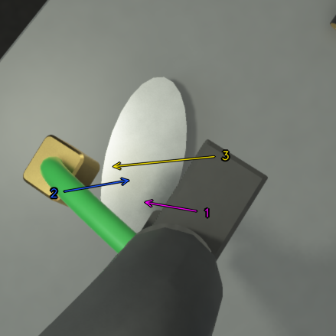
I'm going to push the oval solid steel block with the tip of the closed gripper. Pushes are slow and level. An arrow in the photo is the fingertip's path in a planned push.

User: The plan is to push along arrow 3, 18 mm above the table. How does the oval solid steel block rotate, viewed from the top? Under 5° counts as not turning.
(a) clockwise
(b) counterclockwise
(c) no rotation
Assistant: c
